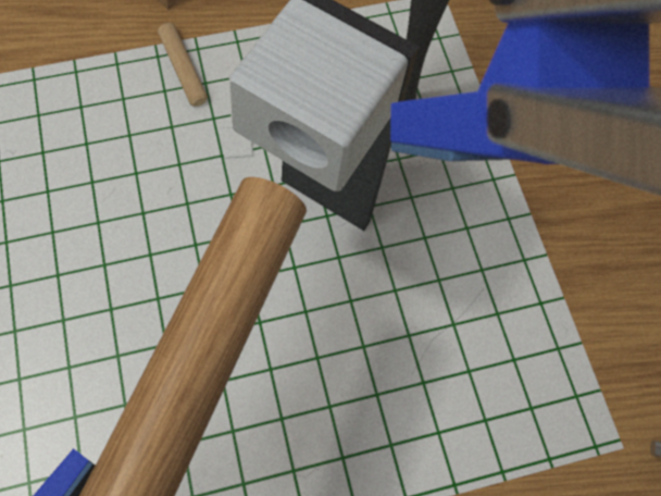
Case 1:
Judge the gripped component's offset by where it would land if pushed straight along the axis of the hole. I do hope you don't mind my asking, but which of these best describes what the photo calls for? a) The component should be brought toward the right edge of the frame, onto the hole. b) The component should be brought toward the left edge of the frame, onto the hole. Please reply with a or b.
b
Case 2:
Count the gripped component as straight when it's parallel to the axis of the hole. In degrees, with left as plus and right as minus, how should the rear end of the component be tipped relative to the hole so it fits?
+8.9°
